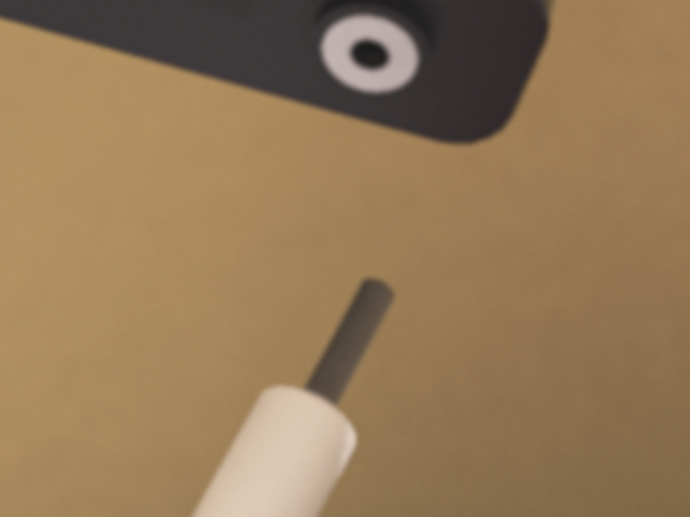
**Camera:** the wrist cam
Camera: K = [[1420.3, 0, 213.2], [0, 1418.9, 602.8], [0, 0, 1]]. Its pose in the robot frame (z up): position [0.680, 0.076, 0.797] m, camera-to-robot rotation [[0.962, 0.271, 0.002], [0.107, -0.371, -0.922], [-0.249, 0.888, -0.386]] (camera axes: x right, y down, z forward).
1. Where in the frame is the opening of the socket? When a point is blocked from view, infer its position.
(369, 54)

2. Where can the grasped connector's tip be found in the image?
(379, 287)

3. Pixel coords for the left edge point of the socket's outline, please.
(349, 49)

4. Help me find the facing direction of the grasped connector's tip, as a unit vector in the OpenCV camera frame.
[0.44, -0.82, 0.35]

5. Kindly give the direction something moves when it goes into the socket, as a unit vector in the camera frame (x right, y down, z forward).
[0.25, -0.89, 0.39]

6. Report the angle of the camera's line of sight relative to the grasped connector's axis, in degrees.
55

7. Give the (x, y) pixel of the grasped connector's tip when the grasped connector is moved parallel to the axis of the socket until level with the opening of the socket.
(429, 91)

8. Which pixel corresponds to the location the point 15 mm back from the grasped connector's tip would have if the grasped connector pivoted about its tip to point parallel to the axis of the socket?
(349, 407)

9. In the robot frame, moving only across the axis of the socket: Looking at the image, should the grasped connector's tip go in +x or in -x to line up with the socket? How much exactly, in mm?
7.5 mm -x

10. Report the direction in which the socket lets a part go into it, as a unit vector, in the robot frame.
[0.00, 0.00, -1.00]

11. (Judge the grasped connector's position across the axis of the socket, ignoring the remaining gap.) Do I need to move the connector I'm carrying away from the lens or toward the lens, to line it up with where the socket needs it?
I need to move it toward the lens.

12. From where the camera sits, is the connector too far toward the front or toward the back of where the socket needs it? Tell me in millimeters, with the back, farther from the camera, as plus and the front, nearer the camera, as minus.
+3.1 mm

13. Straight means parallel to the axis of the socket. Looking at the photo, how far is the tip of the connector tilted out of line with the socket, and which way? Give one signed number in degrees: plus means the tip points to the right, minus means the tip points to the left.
12°

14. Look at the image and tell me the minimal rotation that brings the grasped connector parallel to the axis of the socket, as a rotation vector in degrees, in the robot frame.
[-2, 12, 0]

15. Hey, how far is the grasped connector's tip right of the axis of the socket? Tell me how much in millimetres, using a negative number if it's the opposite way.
7.4

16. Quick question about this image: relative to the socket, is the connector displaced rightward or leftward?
It's displaced rightward.

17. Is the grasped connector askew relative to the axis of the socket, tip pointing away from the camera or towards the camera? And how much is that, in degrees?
1° towards

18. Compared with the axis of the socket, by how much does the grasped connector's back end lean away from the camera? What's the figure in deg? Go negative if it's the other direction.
1
